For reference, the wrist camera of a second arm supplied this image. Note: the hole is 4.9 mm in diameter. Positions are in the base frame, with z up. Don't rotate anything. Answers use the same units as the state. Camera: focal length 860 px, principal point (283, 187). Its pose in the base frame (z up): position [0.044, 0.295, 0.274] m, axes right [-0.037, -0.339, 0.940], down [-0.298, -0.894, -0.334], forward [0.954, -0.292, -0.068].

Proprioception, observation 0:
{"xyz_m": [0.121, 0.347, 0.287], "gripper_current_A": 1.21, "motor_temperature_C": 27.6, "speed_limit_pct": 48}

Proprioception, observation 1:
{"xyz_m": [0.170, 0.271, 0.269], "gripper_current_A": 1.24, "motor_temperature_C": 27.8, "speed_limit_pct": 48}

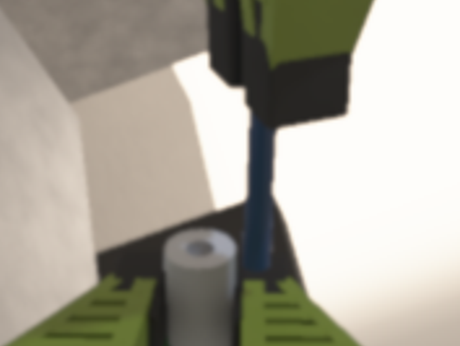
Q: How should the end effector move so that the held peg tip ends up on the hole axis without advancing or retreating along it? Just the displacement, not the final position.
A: [0.007, 0.005, -0.008]

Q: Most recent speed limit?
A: 48%

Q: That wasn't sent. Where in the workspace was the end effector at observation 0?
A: [0.121, 0.347, 0.287]
